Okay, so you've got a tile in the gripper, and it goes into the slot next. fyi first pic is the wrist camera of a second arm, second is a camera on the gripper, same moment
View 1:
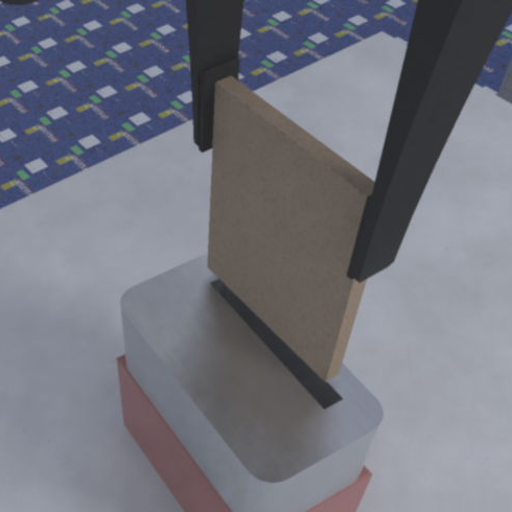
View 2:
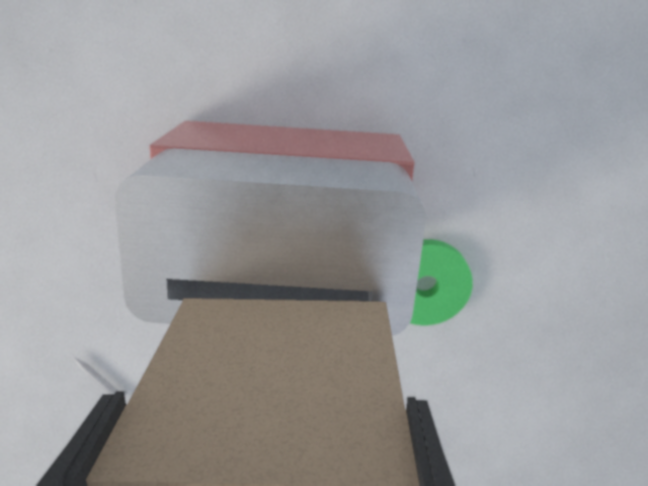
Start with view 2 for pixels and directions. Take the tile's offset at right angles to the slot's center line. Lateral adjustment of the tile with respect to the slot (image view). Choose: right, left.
Left

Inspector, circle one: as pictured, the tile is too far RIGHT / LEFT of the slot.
Right

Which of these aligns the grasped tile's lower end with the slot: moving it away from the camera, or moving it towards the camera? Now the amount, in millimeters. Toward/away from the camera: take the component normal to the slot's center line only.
1.2 mm towards

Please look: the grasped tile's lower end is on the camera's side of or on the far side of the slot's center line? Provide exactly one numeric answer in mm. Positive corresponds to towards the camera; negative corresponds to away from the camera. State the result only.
-1.2

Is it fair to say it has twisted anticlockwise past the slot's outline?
Yes

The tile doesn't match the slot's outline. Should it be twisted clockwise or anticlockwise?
clockwise

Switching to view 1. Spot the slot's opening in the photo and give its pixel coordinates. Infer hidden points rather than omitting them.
[272, 337]

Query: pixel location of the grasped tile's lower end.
[269, 317]

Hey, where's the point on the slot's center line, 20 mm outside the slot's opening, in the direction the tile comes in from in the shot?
[279, 296]

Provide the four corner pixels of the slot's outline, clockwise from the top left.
[209, 282], [227, 274], [343, 399], [324, 409]

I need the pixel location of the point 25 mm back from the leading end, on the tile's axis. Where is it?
[277, 264]

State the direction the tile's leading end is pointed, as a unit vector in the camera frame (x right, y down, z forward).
[0.03, 0.57, 0.82]

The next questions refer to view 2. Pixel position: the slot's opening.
[269, 295]

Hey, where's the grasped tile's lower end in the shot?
[284, 307]

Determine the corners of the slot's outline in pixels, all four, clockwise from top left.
[166, 278], [372, 291], [370, 312], [167, 299]

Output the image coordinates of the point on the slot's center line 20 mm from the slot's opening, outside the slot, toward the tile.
[261, 329]

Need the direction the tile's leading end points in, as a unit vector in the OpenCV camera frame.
[0.02, -0.39, 0.92]

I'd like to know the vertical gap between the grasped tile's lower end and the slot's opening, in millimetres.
3.6

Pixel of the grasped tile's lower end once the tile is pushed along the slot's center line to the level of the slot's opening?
[285, 302]

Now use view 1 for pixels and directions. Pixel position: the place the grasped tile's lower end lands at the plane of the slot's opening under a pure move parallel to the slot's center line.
[267, 324]
